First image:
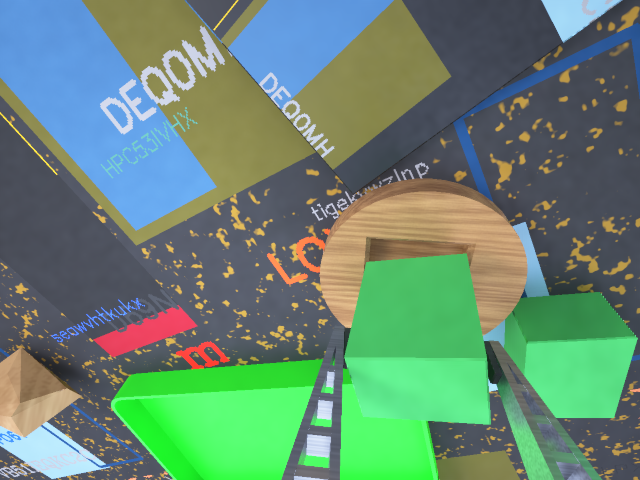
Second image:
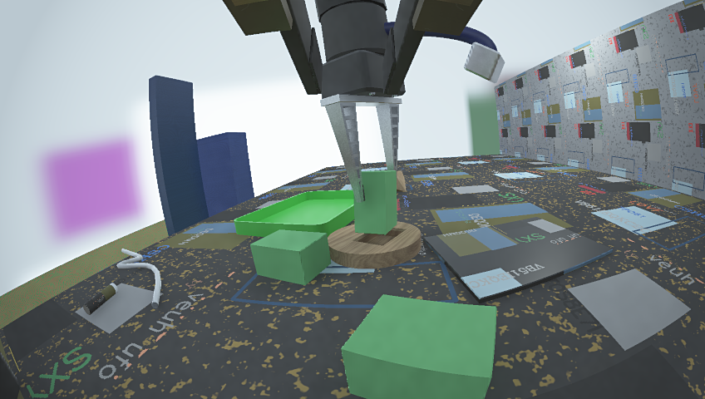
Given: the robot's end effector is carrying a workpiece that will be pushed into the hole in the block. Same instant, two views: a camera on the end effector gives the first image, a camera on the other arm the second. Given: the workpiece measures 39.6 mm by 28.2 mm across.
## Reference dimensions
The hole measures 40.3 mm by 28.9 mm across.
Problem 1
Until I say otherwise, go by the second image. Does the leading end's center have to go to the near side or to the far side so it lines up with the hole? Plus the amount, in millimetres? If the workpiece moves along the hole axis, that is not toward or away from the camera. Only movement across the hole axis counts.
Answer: 0.0 mm

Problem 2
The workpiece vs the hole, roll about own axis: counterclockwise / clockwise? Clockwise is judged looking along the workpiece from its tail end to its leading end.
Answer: counterclockwise

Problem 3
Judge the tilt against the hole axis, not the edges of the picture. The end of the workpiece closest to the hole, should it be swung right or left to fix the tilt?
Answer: It should be swung right.

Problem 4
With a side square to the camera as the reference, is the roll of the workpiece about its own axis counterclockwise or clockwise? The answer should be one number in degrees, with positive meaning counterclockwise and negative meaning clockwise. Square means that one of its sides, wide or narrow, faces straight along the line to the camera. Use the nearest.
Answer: -18

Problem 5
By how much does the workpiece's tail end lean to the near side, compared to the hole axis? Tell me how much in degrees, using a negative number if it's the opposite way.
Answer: -5

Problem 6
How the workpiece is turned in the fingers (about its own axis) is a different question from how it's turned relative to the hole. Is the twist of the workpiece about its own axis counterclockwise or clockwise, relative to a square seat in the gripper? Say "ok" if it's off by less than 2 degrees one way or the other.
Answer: counterclockwise
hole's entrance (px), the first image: (414, 272)
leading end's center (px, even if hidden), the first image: (418, 284)
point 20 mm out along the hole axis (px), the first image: (419, 302)
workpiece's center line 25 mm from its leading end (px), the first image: (418, 326)
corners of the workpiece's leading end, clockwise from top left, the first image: (368, 262), (465, 253), (469, 307), (379, 311)
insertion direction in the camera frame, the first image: [0.13, -0.52, 0.84]
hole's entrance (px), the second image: (380, 234)
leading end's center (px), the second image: (377, 228)
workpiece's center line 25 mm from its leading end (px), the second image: (376, 201)
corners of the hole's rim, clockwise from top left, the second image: (354, 240), (378, 226), (403, 229), (382, 244)
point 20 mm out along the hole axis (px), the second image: (378, 214)
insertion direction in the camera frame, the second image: [0.10, 0.97, 0.20]
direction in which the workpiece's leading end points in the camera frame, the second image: [0.04, 0.99, 0.12]
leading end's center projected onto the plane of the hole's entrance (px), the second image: (377, 235)
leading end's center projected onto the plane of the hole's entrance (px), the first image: (417, 275)

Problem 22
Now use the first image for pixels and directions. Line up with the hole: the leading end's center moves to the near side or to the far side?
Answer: near side

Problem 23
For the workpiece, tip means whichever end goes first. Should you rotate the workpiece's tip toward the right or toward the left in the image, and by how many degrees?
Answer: Toward the left, 6°
